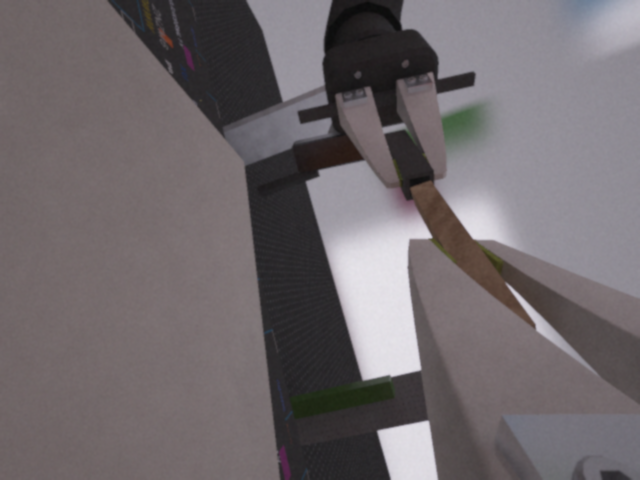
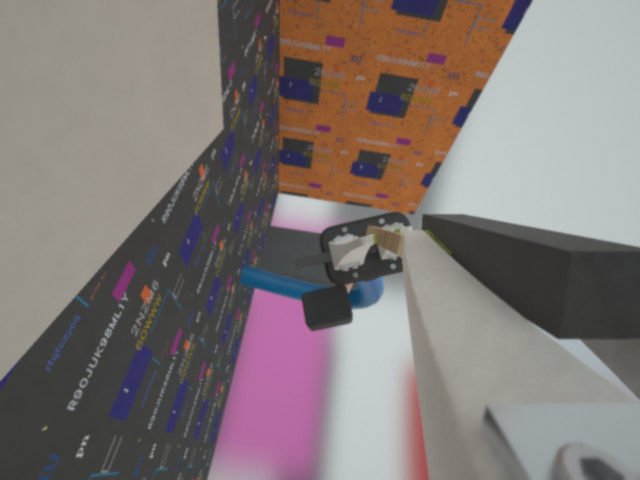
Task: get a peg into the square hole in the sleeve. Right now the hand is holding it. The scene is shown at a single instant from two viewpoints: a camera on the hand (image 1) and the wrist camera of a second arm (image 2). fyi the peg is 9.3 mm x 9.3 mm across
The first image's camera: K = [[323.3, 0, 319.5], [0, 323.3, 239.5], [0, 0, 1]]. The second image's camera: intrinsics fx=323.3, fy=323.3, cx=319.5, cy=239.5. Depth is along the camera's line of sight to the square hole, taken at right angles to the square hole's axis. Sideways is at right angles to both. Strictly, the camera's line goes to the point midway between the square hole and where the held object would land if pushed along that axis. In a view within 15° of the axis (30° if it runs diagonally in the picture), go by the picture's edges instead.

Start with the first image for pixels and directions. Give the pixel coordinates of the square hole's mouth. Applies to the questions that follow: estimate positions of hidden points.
(419, 186)

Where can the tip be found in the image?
(422, 193)

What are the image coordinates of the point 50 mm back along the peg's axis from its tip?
(461, 256)

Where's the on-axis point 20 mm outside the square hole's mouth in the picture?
(430, 205)

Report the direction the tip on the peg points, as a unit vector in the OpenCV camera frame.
[0.02, -0.53, 0.85]

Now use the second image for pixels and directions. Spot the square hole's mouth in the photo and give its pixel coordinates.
(441, 233)

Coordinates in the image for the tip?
(409, 246)

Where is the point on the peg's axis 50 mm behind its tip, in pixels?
(384, 237)

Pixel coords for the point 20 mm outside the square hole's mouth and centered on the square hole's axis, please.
(423, 227)

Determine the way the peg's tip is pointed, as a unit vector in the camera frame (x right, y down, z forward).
[0.03, 0.10, -0.99]

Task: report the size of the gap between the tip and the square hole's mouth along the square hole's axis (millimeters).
24.0 mm

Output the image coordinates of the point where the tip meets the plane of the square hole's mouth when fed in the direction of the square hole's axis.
(427, 258)

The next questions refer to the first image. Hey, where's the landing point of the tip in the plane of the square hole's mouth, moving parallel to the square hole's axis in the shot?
(410, 171)

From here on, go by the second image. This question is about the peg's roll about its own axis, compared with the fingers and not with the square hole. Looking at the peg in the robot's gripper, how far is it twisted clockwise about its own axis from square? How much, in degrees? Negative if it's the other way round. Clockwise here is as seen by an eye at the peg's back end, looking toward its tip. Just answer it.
-23

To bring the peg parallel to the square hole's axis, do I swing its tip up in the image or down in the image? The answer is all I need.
down

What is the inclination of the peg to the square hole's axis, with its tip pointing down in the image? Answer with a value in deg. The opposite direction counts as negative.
-4

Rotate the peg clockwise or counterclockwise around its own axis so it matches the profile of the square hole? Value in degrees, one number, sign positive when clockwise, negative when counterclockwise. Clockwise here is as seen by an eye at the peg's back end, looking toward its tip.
10

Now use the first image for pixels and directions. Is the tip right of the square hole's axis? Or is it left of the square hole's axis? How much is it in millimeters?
left, 0.4 mm
